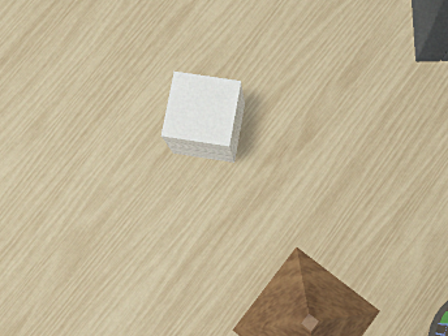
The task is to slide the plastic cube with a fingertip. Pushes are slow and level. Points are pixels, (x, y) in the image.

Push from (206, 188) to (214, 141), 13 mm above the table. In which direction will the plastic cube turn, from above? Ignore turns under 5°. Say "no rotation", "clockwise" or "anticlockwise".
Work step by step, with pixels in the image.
In the image, it goes mostly up.
The center of mass is at (205, 118).
The push's line passes right of the center of mass.
Pushing up, right of the center of mass, turns it counterclockwise.
Answer: anticlockwise
